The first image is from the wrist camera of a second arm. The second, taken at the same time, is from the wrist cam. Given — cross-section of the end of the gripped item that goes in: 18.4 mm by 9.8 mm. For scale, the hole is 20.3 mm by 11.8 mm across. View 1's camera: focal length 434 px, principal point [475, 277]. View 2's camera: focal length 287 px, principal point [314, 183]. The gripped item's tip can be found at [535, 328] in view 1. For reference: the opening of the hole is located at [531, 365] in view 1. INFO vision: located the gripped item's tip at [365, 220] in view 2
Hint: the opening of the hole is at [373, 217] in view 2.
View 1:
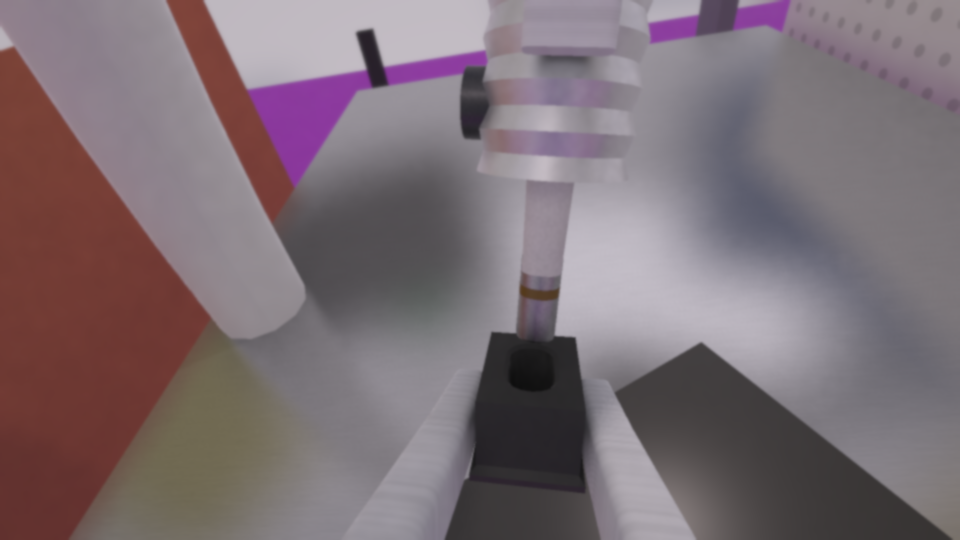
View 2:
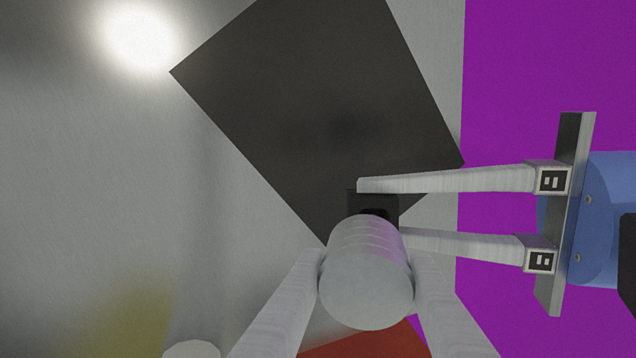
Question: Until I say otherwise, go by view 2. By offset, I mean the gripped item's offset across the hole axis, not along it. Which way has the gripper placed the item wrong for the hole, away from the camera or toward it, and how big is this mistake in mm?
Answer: Toward the camera, 1.5 mm.
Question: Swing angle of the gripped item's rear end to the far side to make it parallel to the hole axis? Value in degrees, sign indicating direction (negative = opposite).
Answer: 3
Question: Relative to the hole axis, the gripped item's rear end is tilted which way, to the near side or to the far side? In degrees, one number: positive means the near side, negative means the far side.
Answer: 3
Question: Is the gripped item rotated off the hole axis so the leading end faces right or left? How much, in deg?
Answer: right, 3 degrees
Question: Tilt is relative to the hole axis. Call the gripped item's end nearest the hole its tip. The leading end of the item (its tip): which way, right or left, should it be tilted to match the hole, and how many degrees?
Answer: Left, 3°
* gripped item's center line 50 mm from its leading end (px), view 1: [555, 126]
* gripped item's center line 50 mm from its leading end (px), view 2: [365, 255]
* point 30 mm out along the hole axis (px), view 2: [377, 236]
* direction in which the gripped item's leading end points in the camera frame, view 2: [0.17, -0.21, 0.96]
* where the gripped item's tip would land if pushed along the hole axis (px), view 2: [364, 216]
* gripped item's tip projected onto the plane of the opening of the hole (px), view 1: [534, 353]
